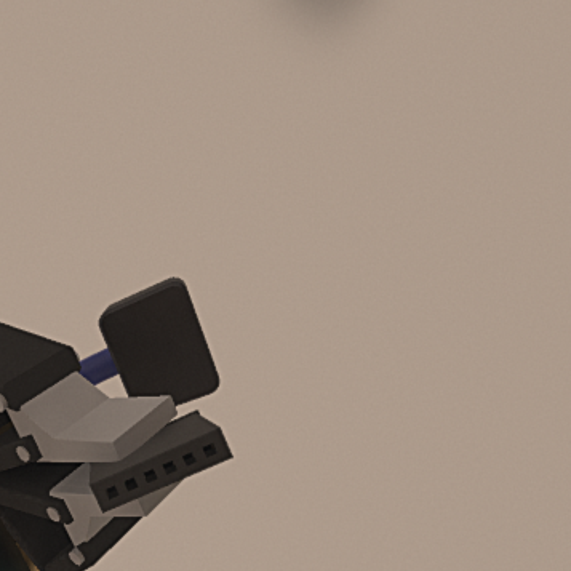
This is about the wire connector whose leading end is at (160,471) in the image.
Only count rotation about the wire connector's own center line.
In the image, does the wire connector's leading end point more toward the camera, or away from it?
Toward
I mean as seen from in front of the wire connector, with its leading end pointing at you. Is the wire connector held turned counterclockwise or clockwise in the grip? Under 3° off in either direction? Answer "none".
none
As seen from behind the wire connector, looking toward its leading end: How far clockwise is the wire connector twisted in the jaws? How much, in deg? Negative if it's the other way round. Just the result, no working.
2
